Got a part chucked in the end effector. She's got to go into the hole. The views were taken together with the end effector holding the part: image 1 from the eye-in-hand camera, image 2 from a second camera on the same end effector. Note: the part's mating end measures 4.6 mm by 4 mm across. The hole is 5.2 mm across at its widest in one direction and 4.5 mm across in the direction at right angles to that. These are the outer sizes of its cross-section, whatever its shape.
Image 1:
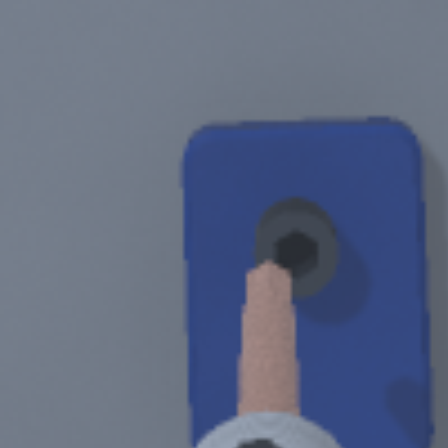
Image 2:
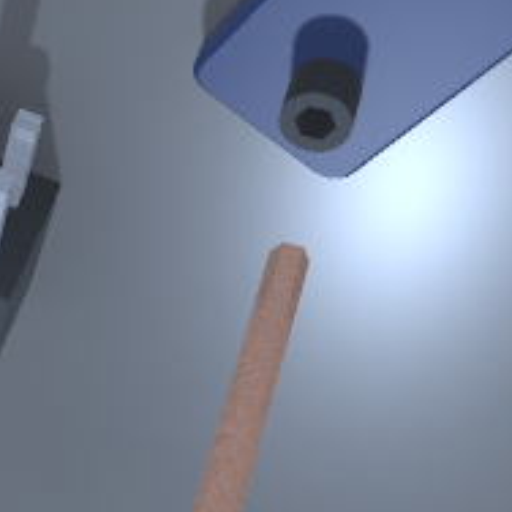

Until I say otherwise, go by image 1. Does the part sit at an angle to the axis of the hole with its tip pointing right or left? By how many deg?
0.0 deg
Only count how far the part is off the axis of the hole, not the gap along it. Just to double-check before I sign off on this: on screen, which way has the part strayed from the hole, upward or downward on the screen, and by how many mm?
Upward, 1.9 mm
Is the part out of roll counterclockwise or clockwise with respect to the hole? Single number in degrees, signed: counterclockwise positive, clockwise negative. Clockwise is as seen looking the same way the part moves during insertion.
-2.0
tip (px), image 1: (268, 284)
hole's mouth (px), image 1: (296, 254)
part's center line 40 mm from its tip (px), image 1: (268, 434)
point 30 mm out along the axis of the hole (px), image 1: (301, 342)
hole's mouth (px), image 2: (315, 123)
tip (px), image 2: (290, 254)
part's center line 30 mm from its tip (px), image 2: (228, 469)
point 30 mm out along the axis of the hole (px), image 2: (260, 308)
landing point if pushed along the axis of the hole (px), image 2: (321, 145)
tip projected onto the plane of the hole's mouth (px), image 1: (268, 236)
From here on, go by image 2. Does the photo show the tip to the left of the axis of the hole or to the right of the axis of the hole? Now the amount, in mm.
right, 1.5 mm
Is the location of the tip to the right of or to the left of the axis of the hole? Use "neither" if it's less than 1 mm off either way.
right
